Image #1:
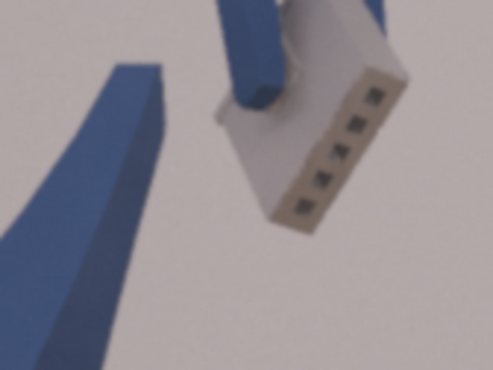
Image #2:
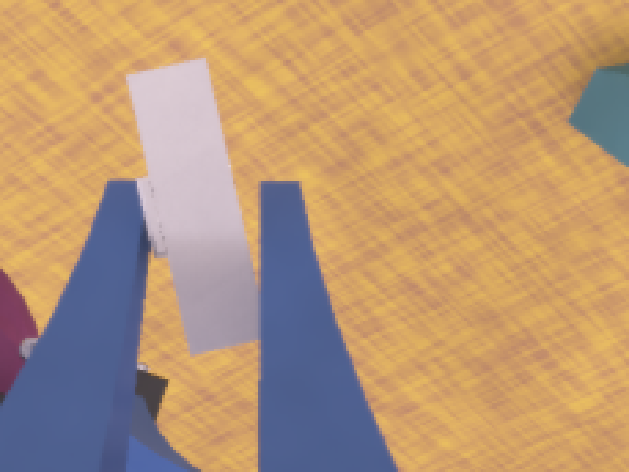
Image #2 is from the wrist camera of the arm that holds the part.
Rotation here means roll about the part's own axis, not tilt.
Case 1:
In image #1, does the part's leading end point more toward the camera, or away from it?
Toward

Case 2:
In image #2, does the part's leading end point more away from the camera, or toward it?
Away

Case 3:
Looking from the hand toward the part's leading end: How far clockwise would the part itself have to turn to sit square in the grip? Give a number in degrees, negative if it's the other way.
13.0

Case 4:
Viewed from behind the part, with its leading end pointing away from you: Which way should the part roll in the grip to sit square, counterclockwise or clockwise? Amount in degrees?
Clockwise, 13.0°
